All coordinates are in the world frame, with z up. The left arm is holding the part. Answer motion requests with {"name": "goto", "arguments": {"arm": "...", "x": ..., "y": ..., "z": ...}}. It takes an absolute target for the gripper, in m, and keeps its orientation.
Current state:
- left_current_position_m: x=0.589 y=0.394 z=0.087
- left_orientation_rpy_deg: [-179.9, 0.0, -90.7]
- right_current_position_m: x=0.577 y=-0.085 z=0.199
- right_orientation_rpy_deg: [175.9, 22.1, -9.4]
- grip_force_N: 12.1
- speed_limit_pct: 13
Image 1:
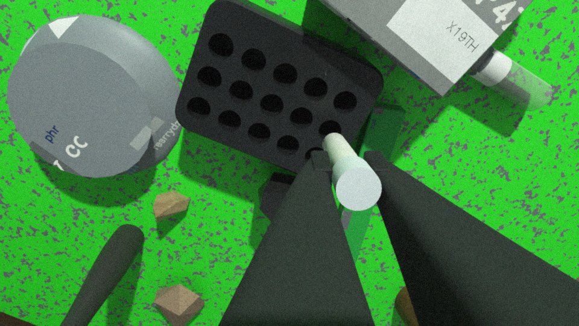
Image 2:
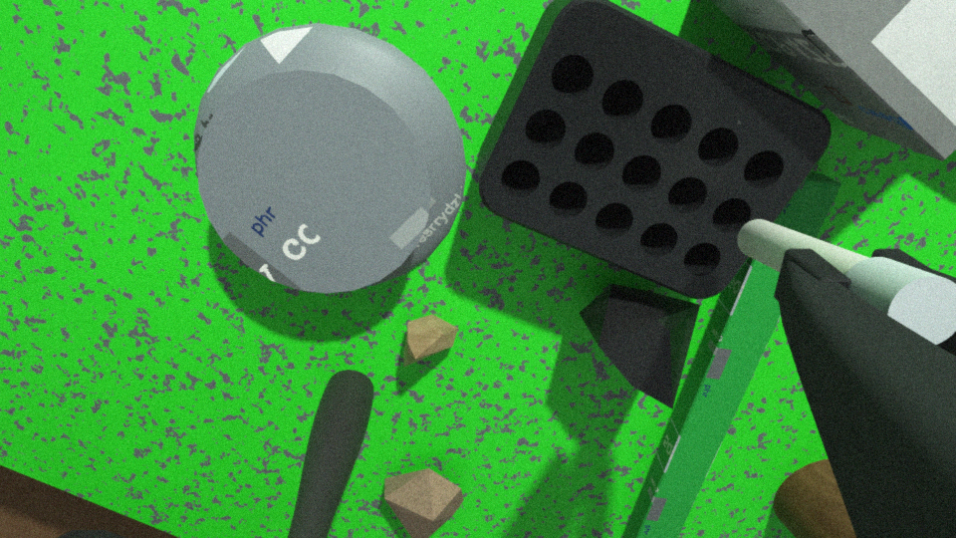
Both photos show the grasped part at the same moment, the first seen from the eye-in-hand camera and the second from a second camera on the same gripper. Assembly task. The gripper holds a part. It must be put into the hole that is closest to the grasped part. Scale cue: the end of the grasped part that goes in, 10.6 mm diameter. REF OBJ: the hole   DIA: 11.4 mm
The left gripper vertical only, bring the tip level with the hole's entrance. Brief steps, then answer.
Now at x=0.589 y=0.394 z=0.087
Move by x=0.000 y=0.000 z=-0.016
x: 0.589 + 0.000 = 0.589
y: 0.394 + 0.000 = 0.394
z: 0.087 - 0.016 = 0.071
Final answer: {"name": "goto", "arguments": {"arm": "left", "x": 0.589, "y": 0.394, "z": 0.071}}
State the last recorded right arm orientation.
[175.9, 22.1, -9.4]
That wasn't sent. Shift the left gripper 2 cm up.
{"name": "goto", "arguments": {"arm": "left", "x": 0.589, "y": 0.394, "z": 0.107}}
